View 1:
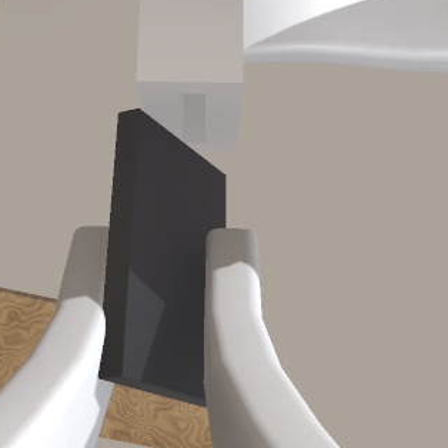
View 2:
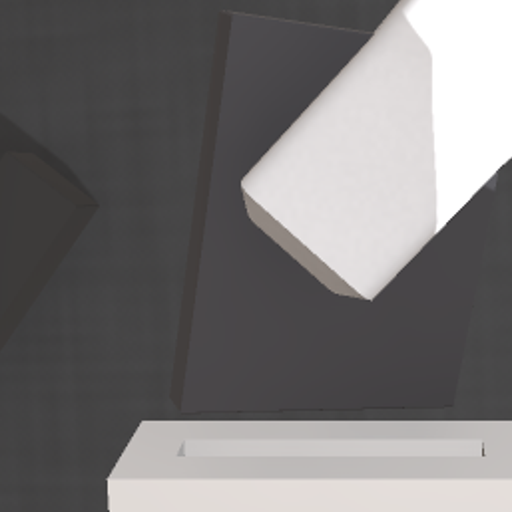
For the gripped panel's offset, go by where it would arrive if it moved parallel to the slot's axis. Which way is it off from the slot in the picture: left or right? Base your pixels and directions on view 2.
Left

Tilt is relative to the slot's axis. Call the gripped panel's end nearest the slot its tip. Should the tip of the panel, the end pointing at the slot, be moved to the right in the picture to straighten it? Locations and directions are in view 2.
Yes

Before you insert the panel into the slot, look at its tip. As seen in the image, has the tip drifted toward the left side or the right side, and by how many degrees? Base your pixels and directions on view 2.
The left side, 9.6 degrees

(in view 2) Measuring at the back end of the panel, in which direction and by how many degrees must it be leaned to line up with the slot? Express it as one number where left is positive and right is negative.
+9.6°

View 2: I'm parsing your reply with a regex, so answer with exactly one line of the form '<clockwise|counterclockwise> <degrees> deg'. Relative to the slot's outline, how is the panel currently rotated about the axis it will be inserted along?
counterclockwise 26.8 deg

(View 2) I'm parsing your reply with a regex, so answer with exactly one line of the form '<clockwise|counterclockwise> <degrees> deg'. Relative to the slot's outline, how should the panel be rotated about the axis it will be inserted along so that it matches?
clockwise 26.8 deg

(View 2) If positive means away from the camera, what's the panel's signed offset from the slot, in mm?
+3 mm

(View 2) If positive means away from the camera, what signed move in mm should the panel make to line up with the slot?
-3 mm

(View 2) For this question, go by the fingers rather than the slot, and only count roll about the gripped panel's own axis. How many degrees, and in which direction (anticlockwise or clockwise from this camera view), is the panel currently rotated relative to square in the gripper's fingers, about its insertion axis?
26.9°, anticlockwise
